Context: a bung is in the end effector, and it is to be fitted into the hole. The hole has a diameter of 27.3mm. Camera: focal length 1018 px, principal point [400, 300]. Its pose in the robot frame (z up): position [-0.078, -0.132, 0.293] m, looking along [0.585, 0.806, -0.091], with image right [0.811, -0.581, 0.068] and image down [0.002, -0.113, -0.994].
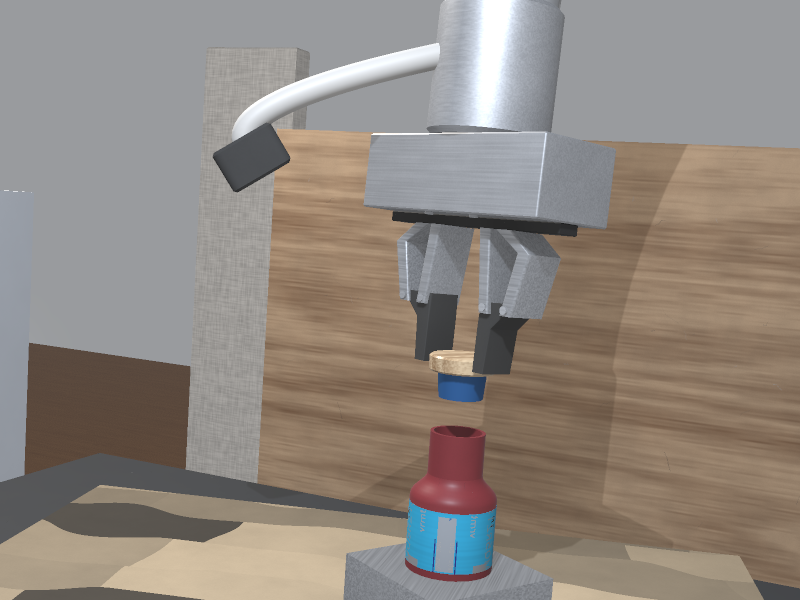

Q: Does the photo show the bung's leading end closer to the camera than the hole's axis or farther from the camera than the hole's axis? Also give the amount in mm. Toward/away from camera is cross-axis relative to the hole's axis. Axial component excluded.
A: Unclear from this view: probably between 2.0 mm closer and 9.0 mm farther. I'd look again from closer, or from another side.
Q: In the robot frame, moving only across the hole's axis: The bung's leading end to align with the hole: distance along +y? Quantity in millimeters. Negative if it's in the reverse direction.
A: 0.0
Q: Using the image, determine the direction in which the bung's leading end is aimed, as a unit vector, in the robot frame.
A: [0.00, 0.00, -1.00]
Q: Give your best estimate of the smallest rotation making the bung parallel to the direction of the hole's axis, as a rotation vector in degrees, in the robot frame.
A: [0, 0, 0]
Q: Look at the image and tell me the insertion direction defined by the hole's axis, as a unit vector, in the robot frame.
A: [0.00, 0.00, -1.00]
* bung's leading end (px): [460, 397]
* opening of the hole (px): [458, 431]
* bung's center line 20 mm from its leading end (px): [463, 362]
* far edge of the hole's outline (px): [458, 426]
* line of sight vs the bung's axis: 80°
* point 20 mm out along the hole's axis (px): [460, 396]
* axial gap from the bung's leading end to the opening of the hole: 19.3 mm
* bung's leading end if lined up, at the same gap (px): [460, 397]
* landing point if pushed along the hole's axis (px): [458, 431]
